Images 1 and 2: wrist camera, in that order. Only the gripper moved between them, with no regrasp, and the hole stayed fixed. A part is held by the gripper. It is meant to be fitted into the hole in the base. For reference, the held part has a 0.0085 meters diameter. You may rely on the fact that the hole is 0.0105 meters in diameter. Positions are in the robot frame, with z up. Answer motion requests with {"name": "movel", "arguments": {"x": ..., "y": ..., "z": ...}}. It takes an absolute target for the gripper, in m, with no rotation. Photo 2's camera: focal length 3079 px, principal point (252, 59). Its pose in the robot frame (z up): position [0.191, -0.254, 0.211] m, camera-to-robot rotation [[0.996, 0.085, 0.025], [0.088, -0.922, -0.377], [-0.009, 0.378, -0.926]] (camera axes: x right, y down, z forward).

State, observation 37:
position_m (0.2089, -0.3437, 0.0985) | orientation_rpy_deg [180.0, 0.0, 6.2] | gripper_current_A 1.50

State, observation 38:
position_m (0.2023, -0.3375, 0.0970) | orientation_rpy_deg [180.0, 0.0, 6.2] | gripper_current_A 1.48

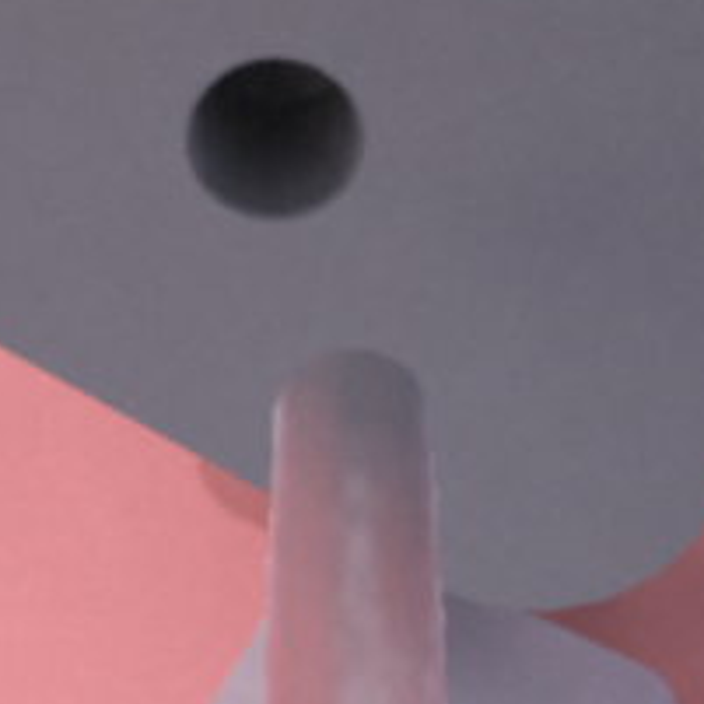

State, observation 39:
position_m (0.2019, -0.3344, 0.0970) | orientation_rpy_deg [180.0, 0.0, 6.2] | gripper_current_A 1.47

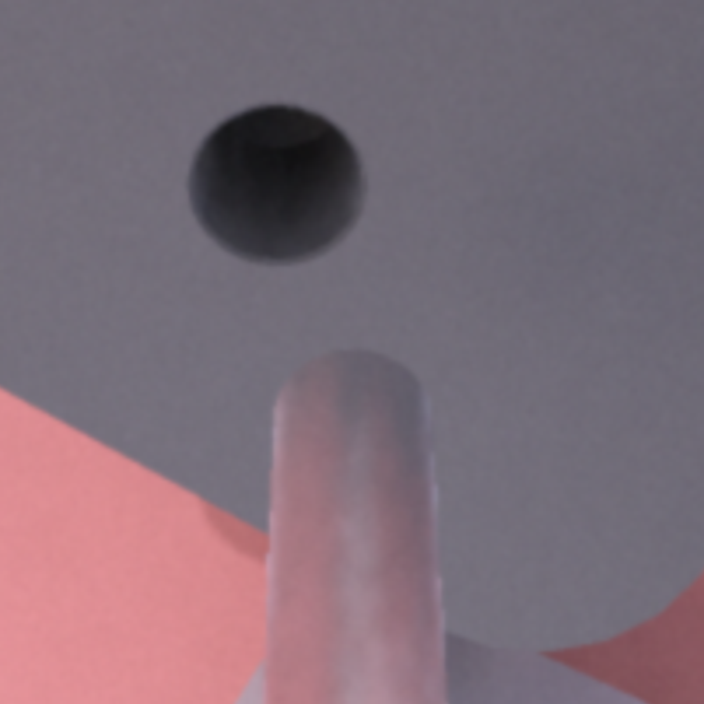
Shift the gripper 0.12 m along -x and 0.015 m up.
{"name": "movel", "arguments": {"x": 0.0819, "y": -0.3344, "z": 0.1120}}

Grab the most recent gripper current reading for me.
1.47 A
